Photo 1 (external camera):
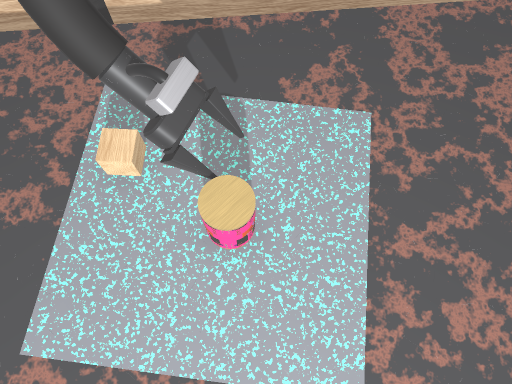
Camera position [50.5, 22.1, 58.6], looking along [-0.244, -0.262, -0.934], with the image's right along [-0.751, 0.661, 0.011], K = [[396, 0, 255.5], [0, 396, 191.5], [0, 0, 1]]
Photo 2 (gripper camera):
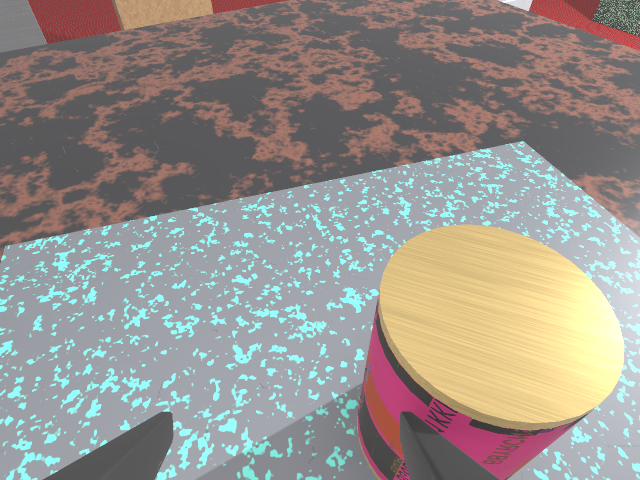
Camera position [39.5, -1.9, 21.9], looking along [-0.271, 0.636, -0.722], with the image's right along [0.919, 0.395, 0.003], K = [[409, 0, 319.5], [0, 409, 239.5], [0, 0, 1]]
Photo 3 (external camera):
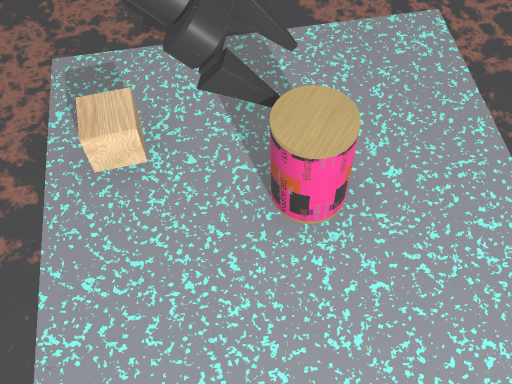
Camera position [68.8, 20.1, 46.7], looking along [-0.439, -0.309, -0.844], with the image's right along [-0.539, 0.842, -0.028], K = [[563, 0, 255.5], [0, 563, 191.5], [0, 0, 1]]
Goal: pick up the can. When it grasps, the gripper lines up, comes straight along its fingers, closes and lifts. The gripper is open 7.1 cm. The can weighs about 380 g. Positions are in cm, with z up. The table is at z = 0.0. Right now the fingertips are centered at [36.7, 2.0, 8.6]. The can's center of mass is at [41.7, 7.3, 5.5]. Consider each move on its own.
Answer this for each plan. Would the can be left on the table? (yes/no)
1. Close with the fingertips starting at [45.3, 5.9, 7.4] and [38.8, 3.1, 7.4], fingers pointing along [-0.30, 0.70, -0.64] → yes
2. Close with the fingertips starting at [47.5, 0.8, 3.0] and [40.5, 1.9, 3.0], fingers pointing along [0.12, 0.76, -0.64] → yes
